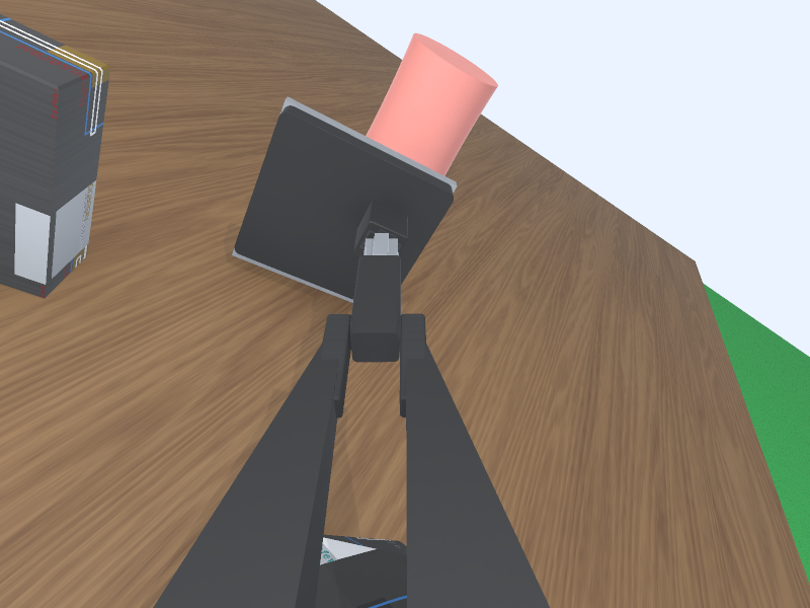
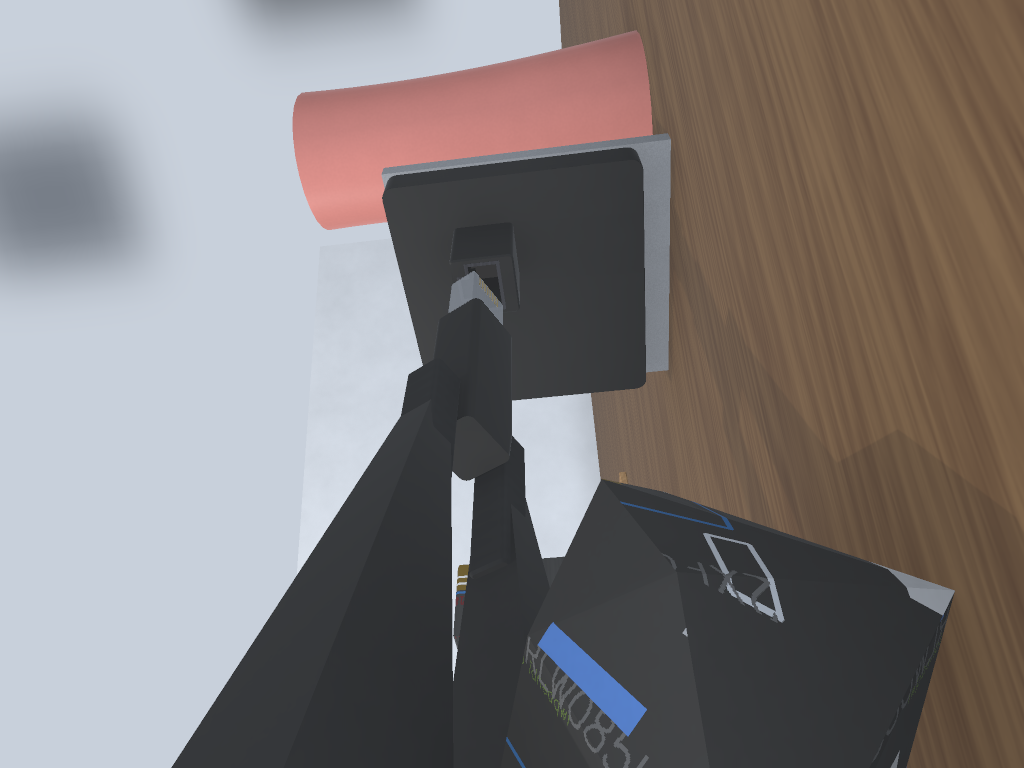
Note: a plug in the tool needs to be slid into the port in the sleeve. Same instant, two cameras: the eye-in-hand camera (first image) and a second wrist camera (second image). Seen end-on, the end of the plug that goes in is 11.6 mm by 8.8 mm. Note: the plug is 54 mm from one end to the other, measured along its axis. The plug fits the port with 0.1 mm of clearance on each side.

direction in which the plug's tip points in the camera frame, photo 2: [0.00, -0.61, 0.79]
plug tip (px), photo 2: x=477, y=294

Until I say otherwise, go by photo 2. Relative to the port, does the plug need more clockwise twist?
Yes.

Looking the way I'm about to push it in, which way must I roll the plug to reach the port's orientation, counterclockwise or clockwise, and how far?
Clockwise, 28°.
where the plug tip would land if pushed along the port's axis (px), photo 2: x=478, y=288
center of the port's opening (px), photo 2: x=485, y=287
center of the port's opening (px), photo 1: x=380, y=245

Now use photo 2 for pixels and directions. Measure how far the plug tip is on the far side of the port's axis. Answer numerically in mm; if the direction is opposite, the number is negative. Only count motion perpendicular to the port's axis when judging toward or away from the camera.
0.5
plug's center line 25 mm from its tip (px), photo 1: x=379, y=286
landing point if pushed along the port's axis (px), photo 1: x=382, y=242
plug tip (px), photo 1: x=382, y=246
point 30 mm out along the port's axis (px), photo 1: x=377, y=294
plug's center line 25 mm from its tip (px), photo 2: x=473, y=355
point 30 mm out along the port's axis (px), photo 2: x=481, y=360

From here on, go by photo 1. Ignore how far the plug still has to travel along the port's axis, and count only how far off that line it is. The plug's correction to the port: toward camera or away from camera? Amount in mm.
Away from camera, 1.7 mm.

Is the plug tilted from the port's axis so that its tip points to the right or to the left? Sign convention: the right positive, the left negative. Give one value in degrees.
0
